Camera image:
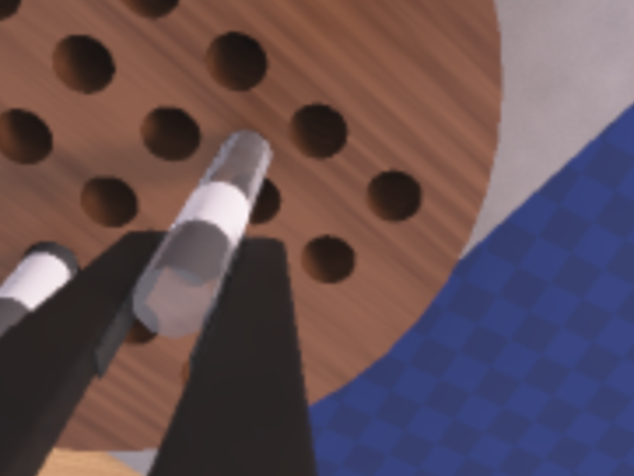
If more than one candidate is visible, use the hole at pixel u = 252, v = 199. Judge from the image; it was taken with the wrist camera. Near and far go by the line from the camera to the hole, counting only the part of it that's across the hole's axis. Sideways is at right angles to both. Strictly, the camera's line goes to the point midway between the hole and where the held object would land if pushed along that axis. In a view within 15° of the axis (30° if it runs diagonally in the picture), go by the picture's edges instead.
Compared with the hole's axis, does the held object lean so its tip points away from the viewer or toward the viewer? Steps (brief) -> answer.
Tip at (247, 152)
50 mm back along its center line: (207, 231)
If it were straight, that would be at (193, 256)
The difference has a component of 27.8 px toward the viewer
At about 4.85 px/mm, that's 27.8 / 4.85 = 5.7 mm
Its back end leans asin(5.7 / 50) = 7° that way, so its tip points away from the viewer
=> away
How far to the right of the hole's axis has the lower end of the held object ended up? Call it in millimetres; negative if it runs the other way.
-5.7
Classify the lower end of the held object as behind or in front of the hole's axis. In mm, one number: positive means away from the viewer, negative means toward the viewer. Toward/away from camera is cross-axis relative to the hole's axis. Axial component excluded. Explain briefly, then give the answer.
Tip at (247, 152), hole at (252, 199)
Gap along the axis ≈ 0.7 mm
Pushed straight in, it lands at (247, 151)
Its miss has a component of 41.8 px toward the viewer
Scale that way ≈ 3.81 px/mm
Offset = 41.8 / 3.81 = 11.0 mm
=> -11.0
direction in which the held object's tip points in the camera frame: [-0.09, -0.31, 0.95]
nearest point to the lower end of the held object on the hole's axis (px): (251, 200)
